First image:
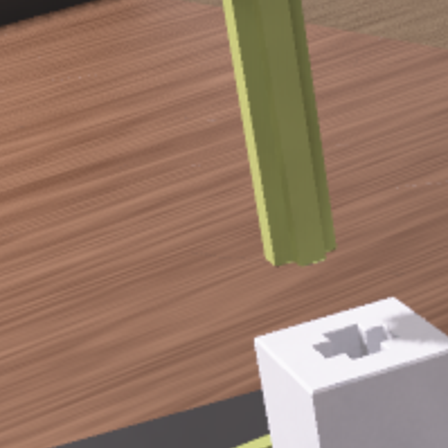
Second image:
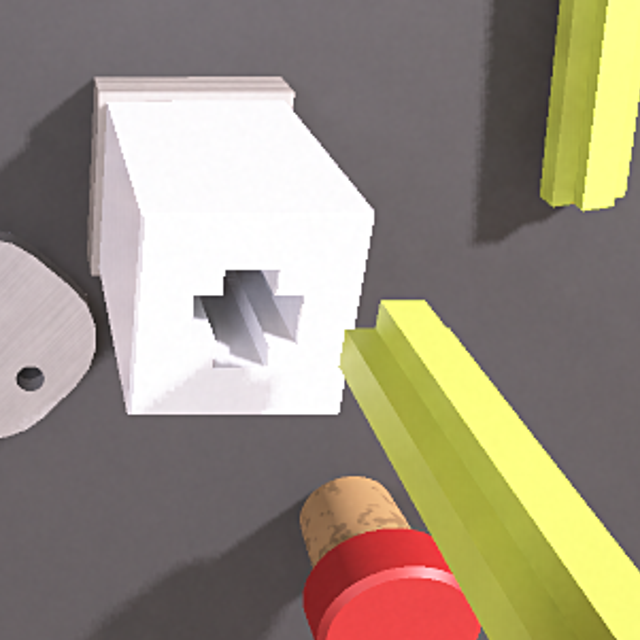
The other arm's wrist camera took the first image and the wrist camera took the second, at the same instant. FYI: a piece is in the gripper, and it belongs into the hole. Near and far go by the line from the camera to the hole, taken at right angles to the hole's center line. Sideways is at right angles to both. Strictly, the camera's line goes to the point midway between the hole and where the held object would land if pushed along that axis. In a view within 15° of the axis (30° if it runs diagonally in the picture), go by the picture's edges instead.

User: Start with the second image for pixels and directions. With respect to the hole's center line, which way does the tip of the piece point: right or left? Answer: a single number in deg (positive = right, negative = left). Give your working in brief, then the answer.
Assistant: Tip at (392, 346)
30 mm back along its center line: (528, 553)
If it were straight, that would be at (528, 553)
The difference has a component of 0.7 px right
At about 16.48 px/mm, that's 0.7 / 16.48 = 0.0 mm
Its rear end leans asin(0.0 / 30) = 0° that way
So: 0
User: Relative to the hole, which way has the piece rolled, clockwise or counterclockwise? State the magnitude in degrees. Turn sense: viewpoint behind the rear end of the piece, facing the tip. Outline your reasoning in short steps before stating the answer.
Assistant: Across its tip, its midline runs from (340, 346) to (443, 346)
Matched to the hole, that would run from (340, 346) to (443, 346)
So it's rolled about 0°
So: 0 deg
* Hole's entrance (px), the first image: (355, 341)
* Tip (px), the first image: (301, 255)
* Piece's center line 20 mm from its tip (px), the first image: (278, 110)
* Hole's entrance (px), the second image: (245, 320)
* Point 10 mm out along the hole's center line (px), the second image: (266, 369)
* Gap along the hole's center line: 9.4 mm
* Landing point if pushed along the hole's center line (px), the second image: (362, 301)
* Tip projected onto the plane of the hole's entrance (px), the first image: (311, 319)
